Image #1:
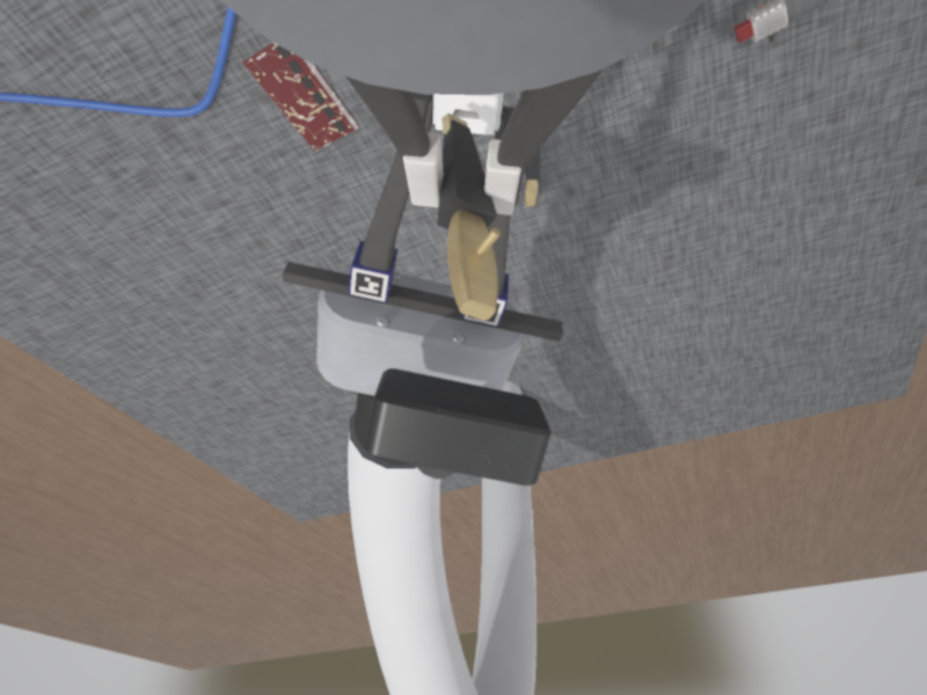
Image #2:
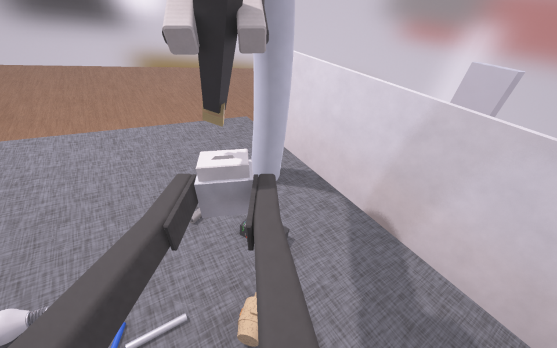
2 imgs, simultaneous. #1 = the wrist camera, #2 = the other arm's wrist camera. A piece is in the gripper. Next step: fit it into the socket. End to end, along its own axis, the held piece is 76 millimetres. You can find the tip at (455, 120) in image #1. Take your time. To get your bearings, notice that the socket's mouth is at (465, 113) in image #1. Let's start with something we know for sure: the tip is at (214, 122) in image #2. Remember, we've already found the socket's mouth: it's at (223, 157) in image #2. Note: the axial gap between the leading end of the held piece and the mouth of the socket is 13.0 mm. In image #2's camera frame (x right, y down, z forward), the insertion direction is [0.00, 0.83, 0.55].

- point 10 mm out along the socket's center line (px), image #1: (462, 129)
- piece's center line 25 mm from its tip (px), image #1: (461, 170)
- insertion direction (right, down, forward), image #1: [0.10, -0.74, 0.66]
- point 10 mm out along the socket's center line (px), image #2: (219, 134)
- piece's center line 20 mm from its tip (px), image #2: (216, 66)
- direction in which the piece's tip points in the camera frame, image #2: [-0.18, 0.80, 0.58]
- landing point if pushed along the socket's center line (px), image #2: (218, 152)
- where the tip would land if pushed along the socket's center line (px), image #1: (460, 100)

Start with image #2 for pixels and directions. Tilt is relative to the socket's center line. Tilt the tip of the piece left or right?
Right

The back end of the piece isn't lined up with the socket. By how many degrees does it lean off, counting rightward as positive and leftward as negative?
+9°

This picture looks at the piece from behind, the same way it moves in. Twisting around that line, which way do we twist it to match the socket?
Counterclockwise.

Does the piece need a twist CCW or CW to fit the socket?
It needs a 28° twist CCW.

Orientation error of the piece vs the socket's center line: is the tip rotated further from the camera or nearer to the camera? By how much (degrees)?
5° further

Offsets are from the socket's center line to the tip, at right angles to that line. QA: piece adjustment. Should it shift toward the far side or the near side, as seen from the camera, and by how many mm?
Near side, 4 mm

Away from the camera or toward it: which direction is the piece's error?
Away from the camera.
